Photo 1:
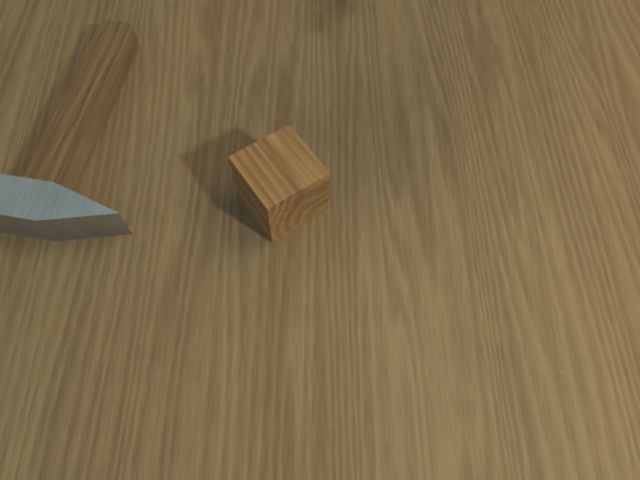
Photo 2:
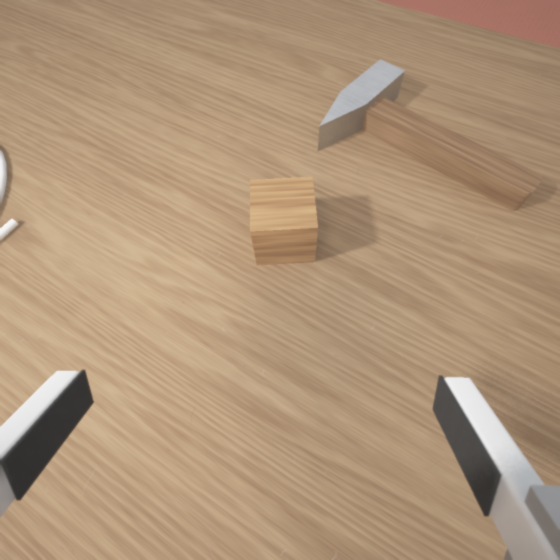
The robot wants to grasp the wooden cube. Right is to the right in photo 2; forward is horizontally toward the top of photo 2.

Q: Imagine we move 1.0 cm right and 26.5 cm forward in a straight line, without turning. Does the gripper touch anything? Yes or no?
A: No
